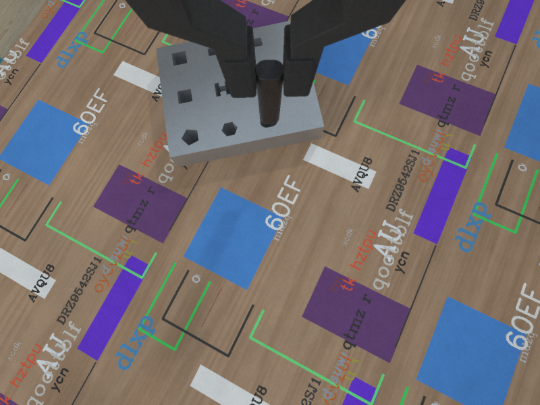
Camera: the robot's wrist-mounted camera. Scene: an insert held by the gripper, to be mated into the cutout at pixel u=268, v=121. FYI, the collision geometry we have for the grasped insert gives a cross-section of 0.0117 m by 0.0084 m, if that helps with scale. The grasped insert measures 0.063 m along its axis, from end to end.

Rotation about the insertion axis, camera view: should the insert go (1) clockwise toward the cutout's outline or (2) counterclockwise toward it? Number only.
2
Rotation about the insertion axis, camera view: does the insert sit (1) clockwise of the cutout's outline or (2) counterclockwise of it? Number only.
1
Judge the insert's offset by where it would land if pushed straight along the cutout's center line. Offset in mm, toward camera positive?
12.0 mm
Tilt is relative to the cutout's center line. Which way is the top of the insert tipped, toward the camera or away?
toward
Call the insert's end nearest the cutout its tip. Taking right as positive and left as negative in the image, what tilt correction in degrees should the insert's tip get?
2.1°
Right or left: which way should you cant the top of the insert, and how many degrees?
Left, 2.1 degrees
